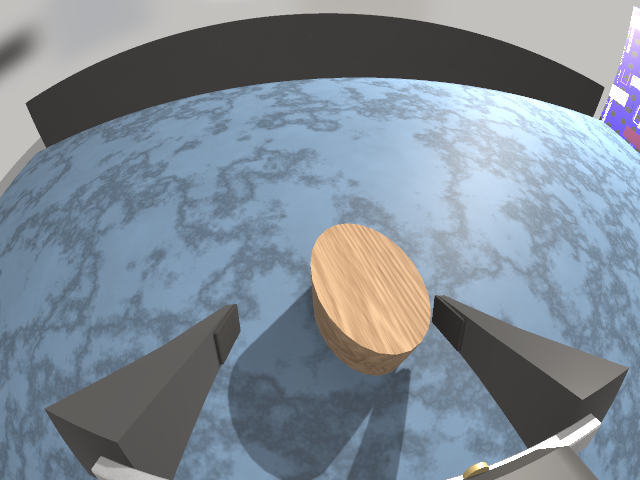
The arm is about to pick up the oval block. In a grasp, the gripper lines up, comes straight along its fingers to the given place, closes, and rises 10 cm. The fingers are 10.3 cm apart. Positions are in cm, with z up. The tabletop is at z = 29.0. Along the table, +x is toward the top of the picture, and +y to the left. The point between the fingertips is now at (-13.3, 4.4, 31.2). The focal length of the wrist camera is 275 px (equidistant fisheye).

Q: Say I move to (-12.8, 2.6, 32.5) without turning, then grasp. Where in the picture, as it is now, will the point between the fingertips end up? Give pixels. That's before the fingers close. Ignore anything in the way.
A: (376, 293)

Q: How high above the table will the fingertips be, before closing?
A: 3.5 cm

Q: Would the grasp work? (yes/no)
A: yes
